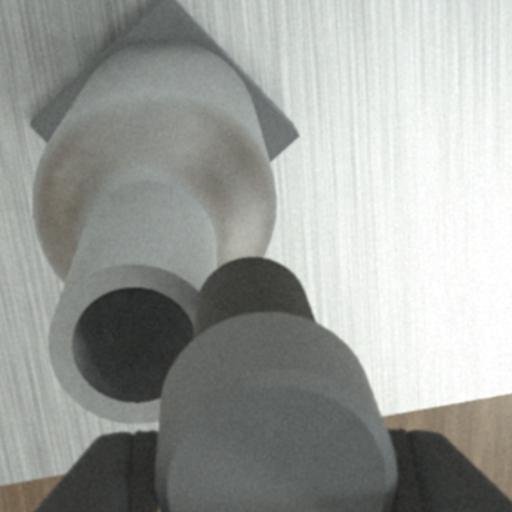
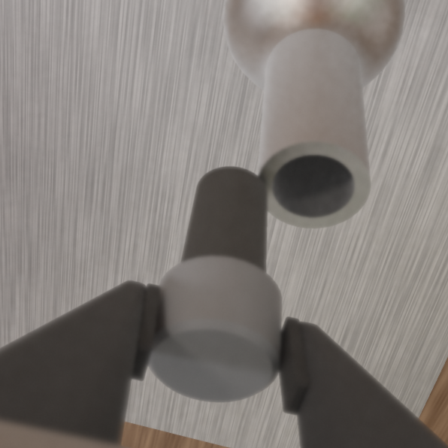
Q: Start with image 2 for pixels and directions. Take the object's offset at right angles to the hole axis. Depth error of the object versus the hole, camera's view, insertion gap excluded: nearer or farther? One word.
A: farther

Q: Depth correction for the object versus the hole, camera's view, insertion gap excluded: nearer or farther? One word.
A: nearer

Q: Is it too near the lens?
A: No

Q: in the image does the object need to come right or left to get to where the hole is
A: right

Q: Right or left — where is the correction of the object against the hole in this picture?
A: Right
